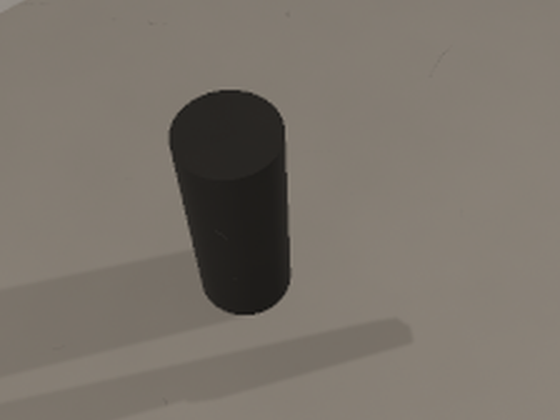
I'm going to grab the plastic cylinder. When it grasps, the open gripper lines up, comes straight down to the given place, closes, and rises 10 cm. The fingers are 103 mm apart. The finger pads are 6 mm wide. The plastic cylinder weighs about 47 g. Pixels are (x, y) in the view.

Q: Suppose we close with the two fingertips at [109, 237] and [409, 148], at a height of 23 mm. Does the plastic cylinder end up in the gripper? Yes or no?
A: No
